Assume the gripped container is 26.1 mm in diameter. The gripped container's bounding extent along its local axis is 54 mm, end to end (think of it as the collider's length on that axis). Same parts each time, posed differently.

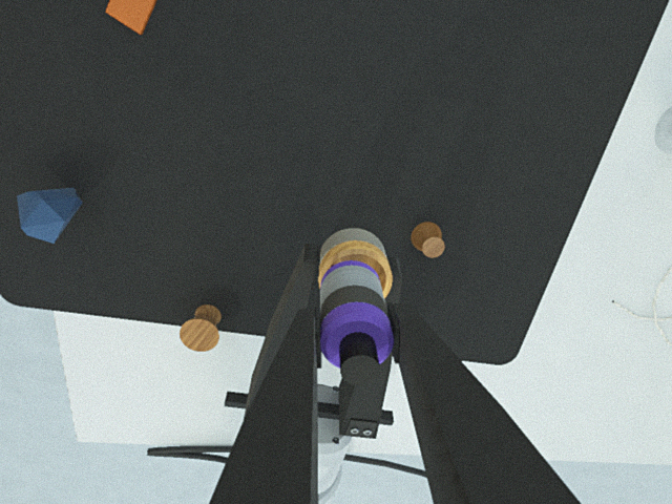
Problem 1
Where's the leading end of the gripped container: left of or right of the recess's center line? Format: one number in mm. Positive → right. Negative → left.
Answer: -2.6
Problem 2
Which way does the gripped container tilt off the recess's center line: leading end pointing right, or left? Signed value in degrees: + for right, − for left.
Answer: 0.0
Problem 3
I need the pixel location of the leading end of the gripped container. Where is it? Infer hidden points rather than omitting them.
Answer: [350, 284]
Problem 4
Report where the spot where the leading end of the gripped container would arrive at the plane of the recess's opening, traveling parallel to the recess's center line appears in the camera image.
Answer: [349, 278]
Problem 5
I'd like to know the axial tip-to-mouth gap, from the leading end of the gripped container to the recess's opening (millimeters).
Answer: 5.6

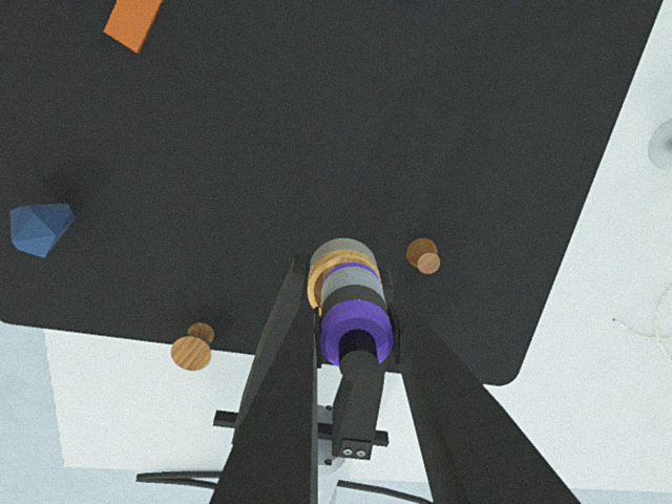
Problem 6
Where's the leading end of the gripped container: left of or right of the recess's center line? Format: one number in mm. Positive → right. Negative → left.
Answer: 2.9
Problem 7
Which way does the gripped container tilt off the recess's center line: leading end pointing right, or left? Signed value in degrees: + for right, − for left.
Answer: 0.8
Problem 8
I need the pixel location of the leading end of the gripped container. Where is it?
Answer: [351, 287]
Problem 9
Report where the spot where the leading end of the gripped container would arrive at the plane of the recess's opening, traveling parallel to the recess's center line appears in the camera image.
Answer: [351, 286]
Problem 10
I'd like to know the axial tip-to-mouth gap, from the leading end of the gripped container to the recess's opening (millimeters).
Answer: 0.3
